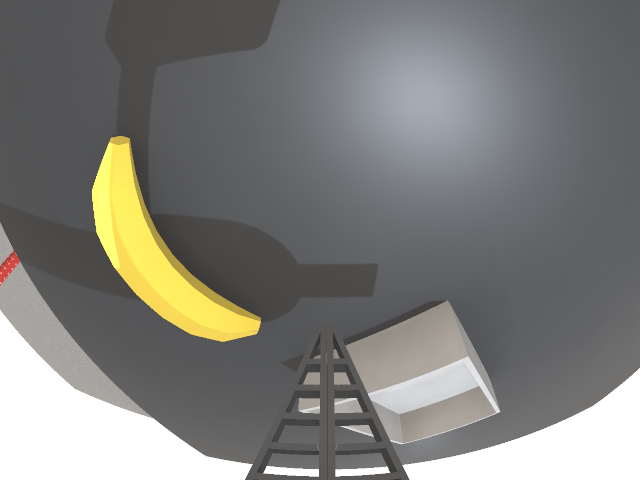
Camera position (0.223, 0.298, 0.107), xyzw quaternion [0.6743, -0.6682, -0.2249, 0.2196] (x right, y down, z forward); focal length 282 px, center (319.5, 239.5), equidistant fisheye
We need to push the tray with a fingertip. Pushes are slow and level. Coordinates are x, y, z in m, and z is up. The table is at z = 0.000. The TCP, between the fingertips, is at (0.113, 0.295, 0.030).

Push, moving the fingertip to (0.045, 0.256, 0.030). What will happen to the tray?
It slides along with almost no turn.
